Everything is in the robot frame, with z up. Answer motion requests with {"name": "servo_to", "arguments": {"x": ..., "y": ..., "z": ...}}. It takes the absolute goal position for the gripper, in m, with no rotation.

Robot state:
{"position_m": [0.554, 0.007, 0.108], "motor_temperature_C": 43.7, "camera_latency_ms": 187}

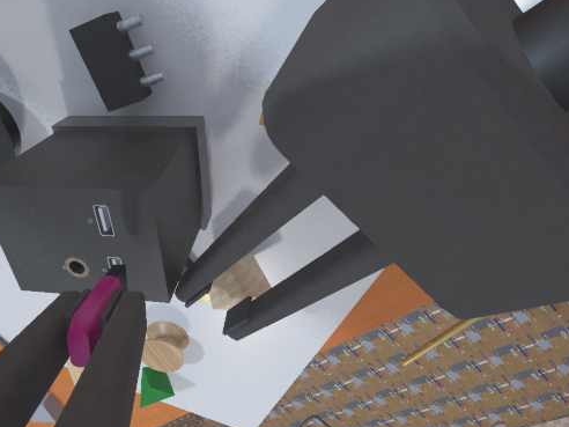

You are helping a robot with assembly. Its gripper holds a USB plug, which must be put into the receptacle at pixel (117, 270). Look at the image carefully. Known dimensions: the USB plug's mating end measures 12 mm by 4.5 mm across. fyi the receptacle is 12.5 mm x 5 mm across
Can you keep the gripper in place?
{"name": "servo_to", "arguments": {"x": 0.554, "y": 0.007, "z": 0.108}}
